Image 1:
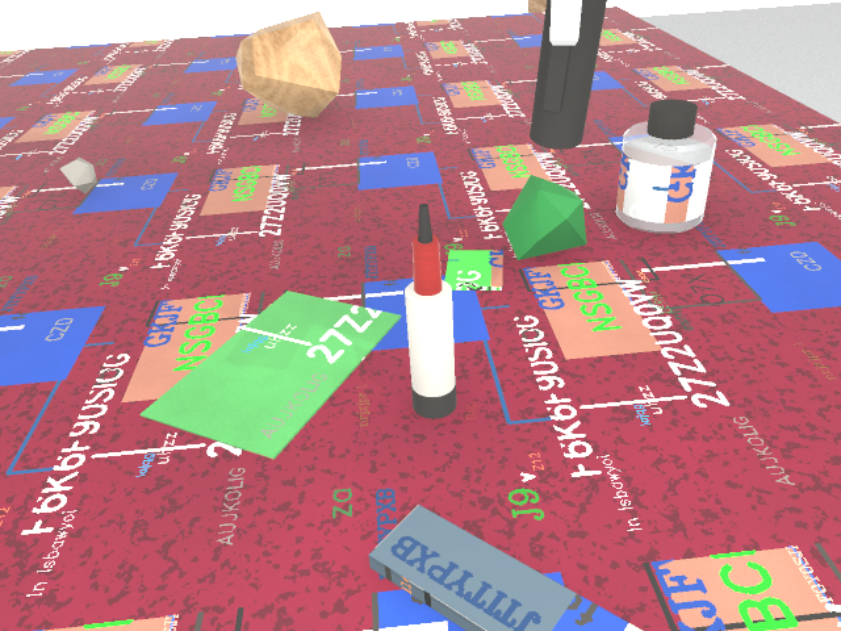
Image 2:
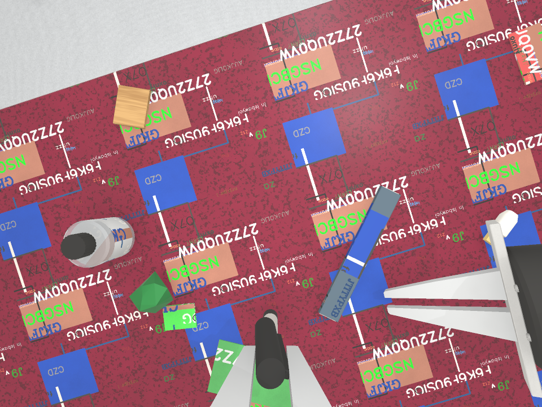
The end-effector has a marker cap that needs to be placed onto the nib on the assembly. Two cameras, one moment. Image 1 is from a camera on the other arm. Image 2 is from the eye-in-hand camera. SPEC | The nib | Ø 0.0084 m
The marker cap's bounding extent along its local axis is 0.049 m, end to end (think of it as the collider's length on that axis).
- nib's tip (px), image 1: (423,205)
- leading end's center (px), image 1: (555,138)
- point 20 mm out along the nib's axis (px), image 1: (419,134)
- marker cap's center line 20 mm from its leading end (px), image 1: (567,58)
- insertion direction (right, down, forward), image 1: [0.05, 0.84, 0.54]
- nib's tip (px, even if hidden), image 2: (268,362)
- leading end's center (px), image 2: (265,327)
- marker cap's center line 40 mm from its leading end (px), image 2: (269,361)
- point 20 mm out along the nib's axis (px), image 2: (268,382)
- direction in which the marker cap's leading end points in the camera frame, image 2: [-0.07, 0.08, 0.99]
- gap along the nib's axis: 19 mm
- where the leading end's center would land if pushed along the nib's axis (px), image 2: (266,314)
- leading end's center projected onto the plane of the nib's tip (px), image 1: (552,207)

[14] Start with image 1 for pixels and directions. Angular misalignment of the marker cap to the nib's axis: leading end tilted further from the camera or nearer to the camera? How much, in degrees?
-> further, 6 degrees

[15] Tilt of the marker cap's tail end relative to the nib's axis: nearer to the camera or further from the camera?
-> nearer

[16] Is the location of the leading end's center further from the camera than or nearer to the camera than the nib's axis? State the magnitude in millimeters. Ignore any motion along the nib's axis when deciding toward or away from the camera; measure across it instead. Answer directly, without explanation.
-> nearer, 3 mm

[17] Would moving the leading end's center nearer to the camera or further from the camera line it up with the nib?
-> further

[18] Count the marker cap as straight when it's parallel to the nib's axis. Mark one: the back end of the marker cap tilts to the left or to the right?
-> right

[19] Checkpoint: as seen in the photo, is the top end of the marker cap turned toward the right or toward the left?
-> right

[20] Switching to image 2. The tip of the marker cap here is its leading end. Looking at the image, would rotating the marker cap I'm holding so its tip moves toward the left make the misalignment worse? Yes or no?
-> Yes

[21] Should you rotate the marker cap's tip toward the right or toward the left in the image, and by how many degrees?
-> Toward the right, 5°
